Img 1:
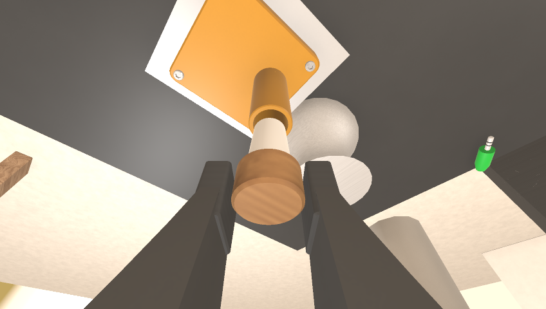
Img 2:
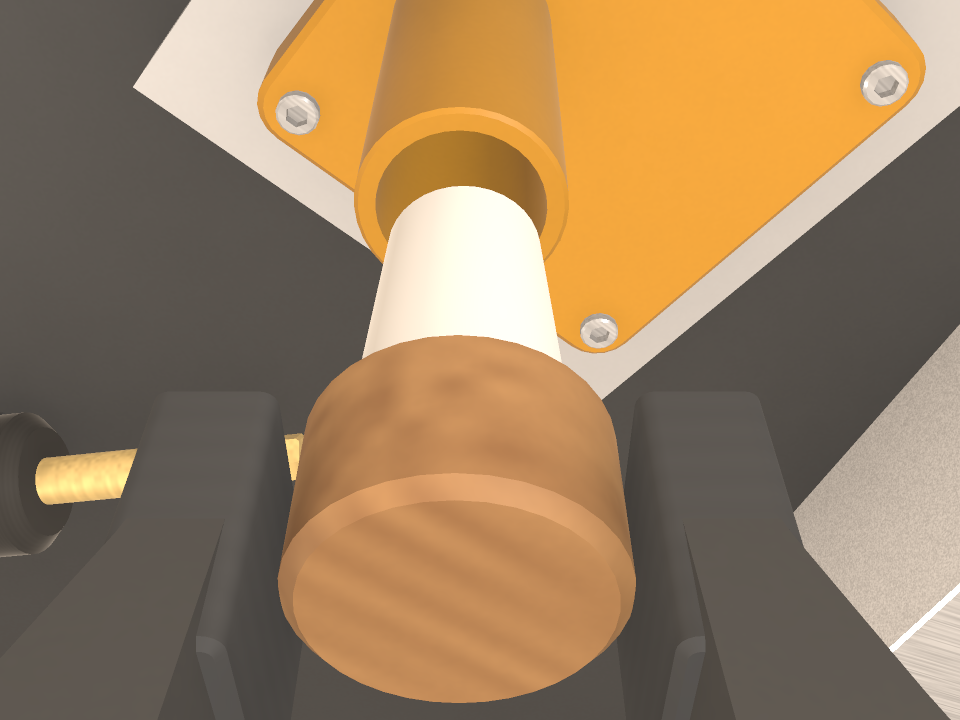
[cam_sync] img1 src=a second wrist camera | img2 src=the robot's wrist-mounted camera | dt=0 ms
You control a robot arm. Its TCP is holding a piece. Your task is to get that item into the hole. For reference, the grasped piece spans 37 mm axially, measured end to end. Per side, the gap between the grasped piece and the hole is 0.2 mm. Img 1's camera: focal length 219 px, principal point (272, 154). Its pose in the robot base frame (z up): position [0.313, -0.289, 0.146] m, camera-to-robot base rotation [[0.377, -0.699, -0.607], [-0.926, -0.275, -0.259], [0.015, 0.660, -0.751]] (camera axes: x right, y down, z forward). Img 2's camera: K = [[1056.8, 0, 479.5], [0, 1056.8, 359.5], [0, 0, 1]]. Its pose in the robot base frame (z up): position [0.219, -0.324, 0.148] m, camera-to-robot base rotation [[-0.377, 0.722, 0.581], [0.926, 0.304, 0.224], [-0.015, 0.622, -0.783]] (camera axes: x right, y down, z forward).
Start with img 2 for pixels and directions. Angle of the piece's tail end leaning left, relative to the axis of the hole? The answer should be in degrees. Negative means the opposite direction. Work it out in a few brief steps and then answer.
Tip at (464, 252)
30 mm back along its center line: (458, 519)
If it were straight, that would be at (451, 511)
The difference has a component of 7.5 px right
At about 15.86 px/mm, that's 7.5 / 15.86 = 0.5 mm
Its tail end leans asin(0.5 / 30) = 1° that way, so its tip points left
=> -1

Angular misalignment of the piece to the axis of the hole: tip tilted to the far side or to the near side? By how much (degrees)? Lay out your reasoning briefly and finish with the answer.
If it were straight, the piece would be seen about 33° from end-on
It's seen about 34° from end-on
Its tail end leans 34 - 33 = 1° to the far side, so its tip points to the near side
=> Near side, 1 degree

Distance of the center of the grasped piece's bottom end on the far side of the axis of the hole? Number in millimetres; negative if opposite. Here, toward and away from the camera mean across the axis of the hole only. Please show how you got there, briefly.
Img 2: tip at (464, 252), hole at (461, 209)
Img 1: tip at (269, 131), hole at (270, 125)
Let g be the gap along the axis, d the offset away from img 2's camera, and s the offset to the right in img 2
s ≈ 0.5 mm
In img 2 it looks 3.6 mm out along the axis: 0.51 g + 0.86 d = 3.6
In img 1 it looks 2.7 mm out along the axis: 0.55 g - 0.83 d - 0.05 s = 2.7
Solving: g = 5.9 mm, d = 0.7 mm
=> 0.7
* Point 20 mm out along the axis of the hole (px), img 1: (271, 155)
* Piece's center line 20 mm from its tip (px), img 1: (269, 164)
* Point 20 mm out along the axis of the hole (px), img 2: (453, 346)
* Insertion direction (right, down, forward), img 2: [0.01, -0.62, 0.78]
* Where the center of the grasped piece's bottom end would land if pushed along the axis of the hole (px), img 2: (465, 216)
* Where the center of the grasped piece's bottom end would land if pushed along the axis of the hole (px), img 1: (269, 123)
